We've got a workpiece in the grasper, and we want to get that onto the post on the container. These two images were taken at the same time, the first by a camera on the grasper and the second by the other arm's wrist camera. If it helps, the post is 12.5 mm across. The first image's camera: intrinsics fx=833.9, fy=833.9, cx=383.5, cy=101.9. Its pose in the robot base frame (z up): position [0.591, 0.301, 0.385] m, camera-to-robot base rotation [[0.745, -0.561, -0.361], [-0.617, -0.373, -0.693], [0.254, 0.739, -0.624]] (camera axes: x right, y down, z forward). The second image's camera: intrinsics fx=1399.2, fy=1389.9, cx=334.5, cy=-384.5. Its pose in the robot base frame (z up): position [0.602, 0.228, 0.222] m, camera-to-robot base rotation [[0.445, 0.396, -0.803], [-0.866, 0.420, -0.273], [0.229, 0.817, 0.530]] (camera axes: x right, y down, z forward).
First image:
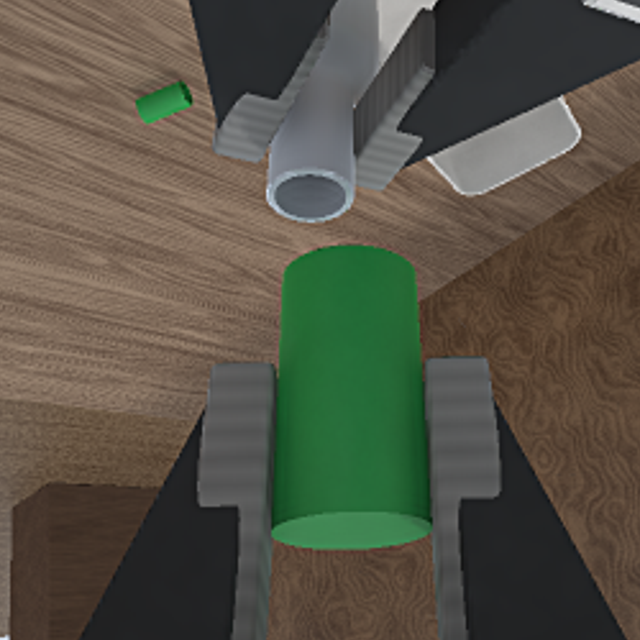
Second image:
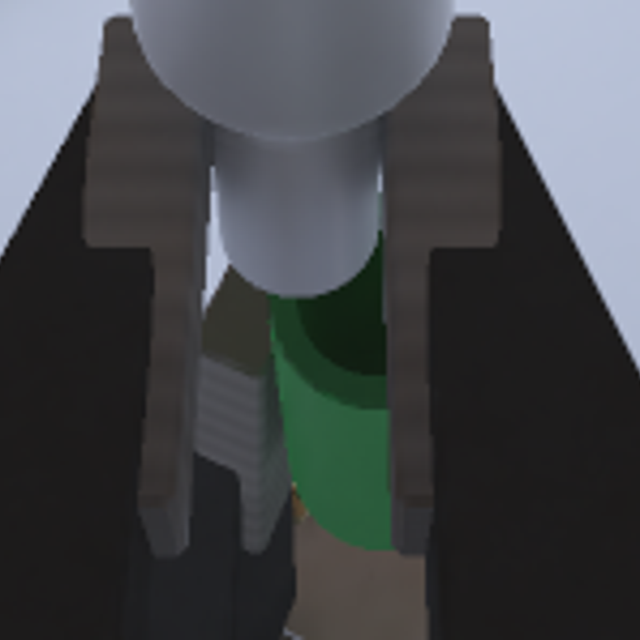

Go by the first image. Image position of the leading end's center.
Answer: (349,276)
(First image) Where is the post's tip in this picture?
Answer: (310,197)
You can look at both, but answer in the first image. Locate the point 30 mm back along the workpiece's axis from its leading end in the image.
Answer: (352,518)
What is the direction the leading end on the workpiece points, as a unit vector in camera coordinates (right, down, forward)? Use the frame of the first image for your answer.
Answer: [-0.04, -0.78, 0.63]
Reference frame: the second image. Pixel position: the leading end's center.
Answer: (375,292)
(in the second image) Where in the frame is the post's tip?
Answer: (299,221)
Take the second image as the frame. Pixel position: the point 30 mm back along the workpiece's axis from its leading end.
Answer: (380,438)
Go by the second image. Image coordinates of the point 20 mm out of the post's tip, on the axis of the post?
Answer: (302,354)
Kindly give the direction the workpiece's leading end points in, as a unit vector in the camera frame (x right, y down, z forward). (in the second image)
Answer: [-0.03, -0.78, -0.63]
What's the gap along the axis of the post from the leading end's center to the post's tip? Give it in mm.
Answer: 11.3 mm
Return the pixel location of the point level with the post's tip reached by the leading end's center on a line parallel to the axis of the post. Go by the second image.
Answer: (378,213)
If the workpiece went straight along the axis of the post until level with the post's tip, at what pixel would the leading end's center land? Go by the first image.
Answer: (349,208)
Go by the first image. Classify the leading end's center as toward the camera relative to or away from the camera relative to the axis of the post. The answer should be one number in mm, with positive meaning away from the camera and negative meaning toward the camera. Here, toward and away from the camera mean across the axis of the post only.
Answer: 2.7
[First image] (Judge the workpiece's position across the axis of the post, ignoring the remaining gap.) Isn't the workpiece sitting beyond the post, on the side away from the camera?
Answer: Yes
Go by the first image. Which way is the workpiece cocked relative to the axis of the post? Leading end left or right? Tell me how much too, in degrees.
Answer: 0°
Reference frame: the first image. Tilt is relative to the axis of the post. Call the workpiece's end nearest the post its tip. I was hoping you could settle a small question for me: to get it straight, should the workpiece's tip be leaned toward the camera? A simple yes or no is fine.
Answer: No
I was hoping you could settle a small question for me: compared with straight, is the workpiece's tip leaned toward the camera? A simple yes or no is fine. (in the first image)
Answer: Yes
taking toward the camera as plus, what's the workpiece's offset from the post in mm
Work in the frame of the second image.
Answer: -0.7 mm
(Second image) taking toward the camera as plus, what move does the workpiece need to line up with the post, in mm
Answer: +0.7 mm
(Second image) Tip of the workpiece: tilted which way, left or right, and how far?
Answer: 2° to the left
